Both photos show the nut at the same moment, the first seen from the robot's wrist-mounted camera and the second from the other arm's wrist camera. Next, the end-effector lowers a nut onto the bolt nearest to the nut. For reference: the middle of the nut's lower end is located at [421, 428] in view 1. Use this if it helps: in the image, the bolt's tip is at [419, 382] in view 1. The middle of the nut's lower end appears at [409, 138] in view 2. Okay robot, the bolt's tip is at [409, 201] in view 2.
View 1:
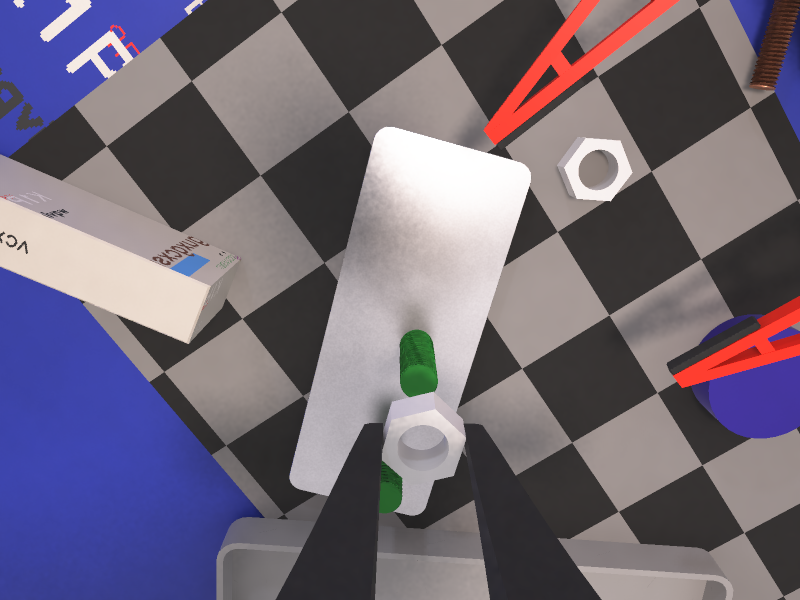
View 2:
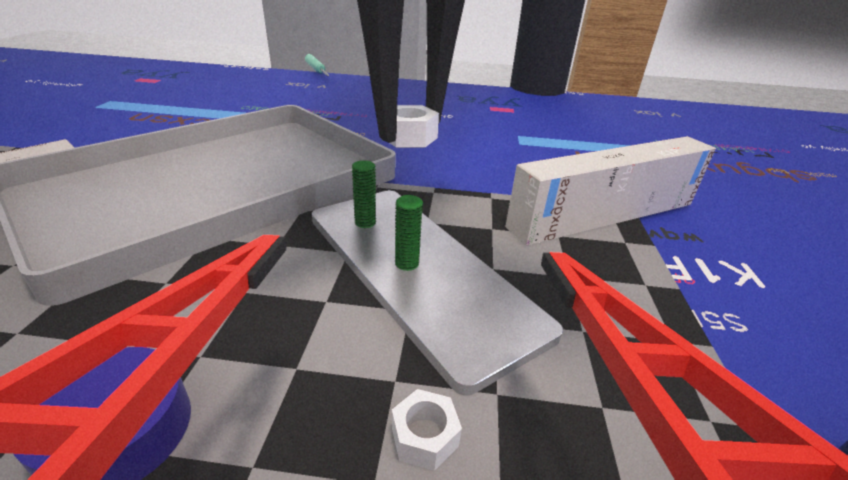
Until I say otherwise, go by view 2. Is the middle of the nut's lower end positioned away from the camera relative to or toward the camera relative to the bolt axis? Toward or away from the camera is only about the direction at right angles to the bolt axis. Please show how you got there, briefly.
View 2: leading end at [409, 138], bolt at [409, 201]
View 1: leading end at [421, 428], bolt at [419, 382]
Let g be the gap along the axis, d the offset away from view 2's camera, and s the offset to the right in view 2
s ≈ -0.7 mm
In view 2 it looks 24.6 mm out along the axis: 0.87 g + 0.49 d = 24.6
In view 1 it looks -0.1 mm across the axis (right is positive): -0.79 d - 0.61 s = -0.1
Solving: g = 27.9 mm, d = 0.7 mm
=> away
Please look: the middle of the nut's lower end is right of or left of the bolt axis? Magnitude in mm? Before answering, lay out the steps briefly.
Leading end at [409, 138], bolt at [409, 201]
Gap along the axis ≈ 27.8 mm
Pushed straight on, it lands at [407, 200]
Its miss has a component of 1.7 px left
Scale that way ≈ 2.33 px/mm
Offset = 1.7 / 2.33 = 0.7 mm
=> 0.7 mm left
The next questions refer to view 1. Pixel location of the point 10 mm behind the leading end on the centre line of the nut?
[423, 447]
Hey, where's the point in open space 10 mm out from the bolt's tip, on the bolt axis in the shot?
[419, 396]
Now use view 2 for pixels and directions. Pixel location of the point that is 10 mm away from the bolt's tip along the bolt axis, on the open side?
[409, 180]
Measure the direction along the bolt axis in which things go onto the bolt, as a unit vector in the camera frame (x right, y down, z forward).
[-0.05, 0.83, 0.56]
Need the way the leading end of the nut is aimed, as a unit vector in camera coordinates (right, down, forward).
[-0.03, 0.83, 0.55]
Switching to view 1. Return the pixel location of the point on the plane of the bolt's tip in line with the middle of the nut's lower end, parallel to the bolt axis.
[418, 385]
